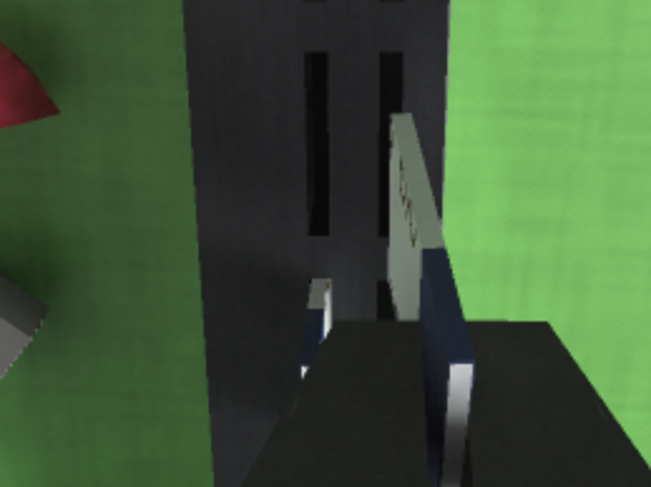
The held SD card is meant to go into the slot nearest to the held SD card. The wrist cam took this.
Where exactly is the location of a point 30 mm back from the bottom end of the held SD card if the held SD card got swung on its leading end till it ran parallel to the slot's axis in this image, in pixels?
(405, 358)

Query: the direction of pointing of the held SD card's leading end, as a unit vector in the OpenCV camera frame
[-0.05, -0.60, 0.80]

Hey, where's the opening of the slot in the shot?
(390, 148)

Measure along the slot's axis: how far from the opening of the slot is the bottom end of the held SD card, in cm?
1.47 cm

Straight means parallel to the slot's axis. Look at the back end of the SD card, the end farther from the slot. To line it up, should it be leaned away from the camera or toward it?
Toward it

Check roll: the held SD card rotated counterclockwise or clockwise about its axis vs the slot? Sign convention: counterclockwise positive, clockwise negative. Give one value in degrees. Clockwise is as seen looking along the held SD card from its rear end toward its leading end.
+1.3

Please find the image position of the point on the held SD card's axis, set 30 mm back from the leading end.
(449, 435)

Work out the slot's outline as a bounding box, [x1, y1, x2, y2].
[377, 51, 403, 237]

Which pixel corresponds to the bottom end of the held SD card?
(398, 201)

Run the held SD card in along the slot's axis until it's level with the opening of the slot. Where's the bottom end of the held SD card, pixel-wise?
(396, 151)

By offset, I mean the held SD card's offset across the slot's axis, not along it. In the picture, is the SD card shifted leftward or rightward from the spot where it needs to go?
It's shifted rightward.

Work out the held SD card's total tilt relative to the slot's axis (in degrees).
18.1°
